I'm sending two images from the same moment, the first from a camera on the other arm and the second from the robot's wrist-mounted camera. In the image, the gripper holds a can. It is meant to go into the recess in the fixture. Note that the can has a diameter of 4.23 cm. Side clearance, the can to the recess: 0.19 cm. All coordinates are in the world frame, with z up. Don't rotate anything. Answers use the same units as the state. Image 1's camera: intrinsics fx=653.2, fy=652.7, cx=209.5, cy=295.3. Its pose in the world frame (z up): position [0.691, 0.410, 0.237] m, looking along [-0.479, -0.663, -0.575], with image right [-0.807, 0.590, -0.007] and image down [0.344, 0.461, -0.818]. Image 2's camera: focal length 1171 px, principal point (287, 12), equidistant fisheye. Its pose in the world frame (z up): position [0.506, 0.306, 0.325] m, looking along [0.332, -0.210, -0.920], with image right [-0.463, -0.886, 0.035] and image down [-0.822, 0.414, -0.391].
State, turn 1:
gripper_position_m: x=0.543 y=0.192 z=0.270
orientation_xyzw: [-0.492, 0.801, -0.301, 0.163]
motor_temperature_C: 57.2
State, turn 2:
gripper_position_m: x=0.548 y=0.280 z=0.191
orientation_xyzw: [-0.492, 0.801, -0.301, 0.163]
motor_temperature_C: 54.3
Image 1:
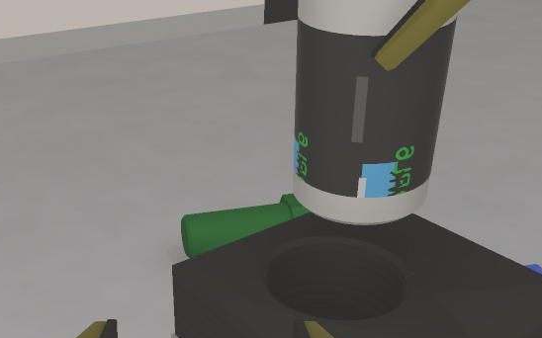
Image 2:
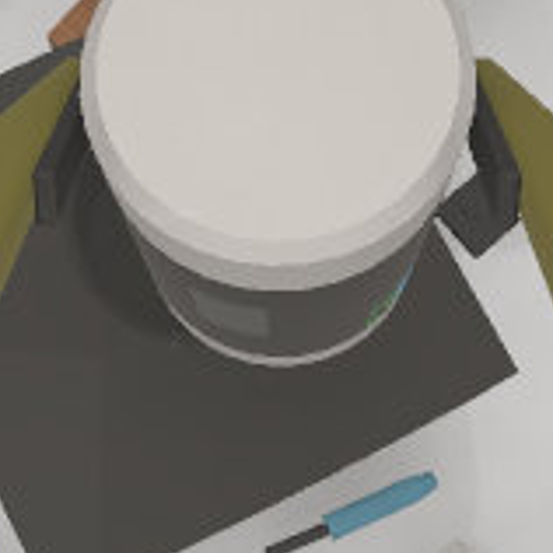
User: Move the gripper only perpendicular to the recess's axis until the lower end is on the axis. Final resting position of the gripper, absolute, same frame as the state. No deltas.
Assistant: x=0.563 y=0.288 z=0.191

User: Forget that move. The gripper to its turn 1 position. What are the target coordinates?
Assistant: x=0.543 y=0.192 z=0.270

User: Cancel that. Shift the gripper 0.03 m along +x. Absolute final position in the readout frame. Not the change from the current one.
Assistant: x=0.578 y=0.280 z=0.191
